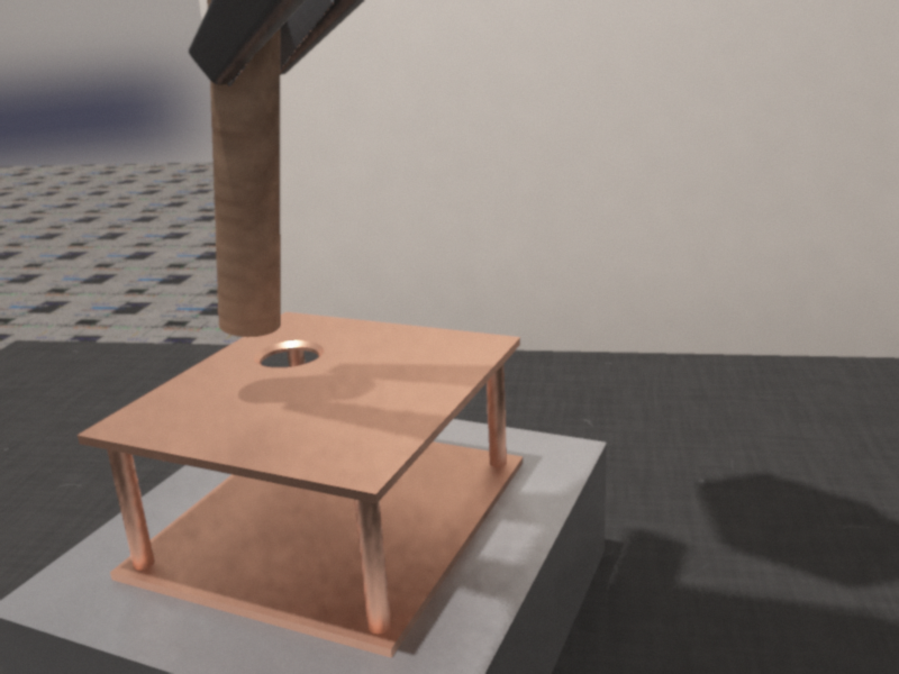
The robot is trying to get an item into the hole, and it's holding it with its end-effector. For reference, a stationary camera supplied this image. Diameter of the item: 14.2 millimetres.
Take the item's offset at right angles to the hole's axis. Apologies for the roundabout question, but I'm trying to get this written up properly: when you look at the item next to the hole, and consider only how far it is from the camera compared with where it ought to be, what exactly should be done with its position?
Move it farther from the camera
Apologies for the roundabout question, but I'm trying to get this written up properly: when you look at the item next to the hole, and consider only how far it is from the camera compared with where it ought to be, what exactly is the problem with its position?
It's too close to the camera
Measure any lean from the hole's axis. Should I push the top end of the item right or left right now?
Left
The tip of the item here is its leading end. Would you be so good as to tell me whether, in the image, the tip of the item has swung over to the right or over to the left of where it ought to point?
It has swung 6.5° over to the left.
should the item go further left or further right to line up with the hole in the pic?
further right
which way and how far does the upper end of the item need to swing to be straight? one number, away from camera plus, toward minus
+5.1°
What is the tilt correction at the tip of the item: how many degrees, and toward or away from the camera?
5.1° toward the camera
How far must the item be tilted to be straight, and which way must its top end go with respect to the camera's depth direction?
5.1 degrees, top end away from the camera
